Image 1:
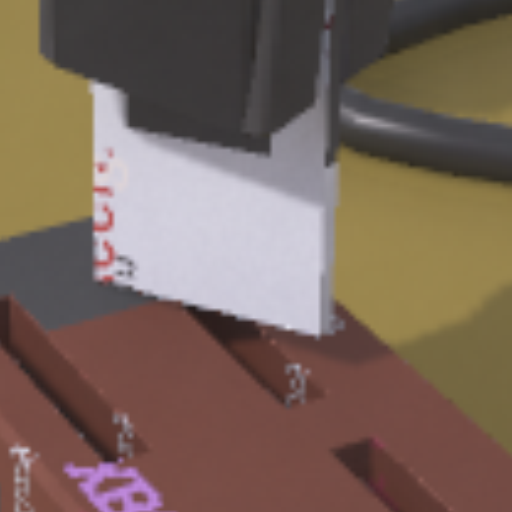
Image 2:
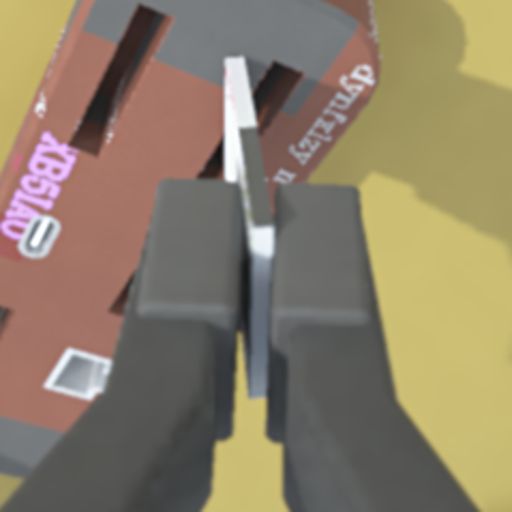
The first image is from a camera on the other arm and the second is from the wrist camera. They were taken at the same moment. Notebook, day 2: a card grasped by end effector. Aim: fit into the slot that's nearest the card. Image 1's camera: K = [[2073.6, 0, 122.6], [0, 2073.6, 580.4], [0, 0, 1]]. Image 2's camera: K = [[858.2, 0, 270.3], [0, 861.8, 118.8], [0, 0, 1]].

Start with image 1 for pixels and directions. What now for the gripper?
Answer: Swing the card's tail end 4° right and 11° towards the camera, pivoting on its leading end. Turn it 25° clockwise, as seen from its tail end. Move the card 1.8 mm right. Then slide it straight in.
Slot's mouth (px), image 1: (228, 324)
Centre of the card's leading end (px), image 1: (209, 305)
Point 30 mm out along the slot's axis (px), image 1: (254, 18)
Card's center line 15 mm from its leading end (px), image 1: (211, 144)
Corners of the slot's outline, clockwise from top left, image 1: (136, 261), (175, 250), (328, 394), (286, 407)
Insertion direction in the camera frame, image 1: [-0.04, 0.76, 0.65]
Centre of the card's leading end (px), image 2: (234, 137)
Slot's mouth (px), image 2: (242, 136)
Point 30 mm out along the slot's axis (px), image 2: (230, 326)
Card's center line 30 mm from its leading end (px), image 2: (258, 305)
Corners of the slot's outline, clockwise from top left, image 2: (273, 61), (304, 74), (215, 200), (188, 190)
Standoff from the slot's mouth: 2.0 mm
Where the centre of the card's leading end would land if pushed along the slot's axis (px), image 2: (234, 127)
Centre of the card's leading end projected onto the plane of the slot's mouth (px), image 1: (208, 324)
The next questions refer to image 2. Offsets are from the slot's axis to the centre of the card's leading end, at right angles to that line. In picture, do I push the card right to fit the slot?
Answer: Yes
